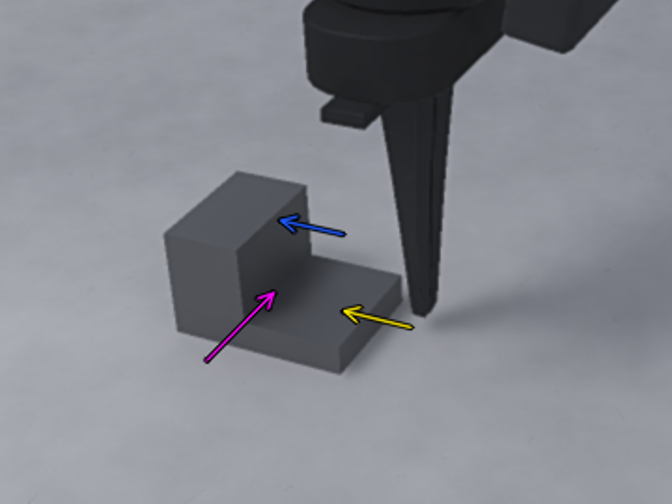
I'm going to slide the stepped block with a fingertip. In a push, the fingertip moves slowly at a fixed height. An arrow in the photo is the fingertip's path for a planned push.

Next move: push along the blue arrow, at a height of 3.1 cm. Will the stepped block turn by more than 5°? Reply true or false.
true
